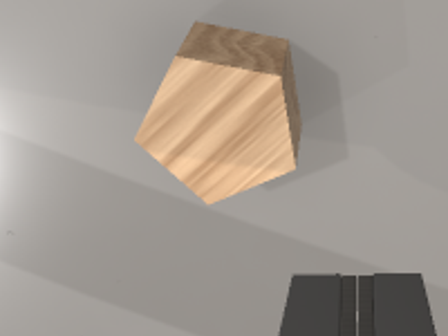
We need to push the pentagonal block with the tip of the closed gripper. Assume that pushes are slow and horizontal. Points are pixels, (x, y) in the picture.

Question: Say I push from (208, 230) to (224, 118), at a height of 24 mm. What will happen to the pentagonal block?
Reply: It slides along with almost no turn.
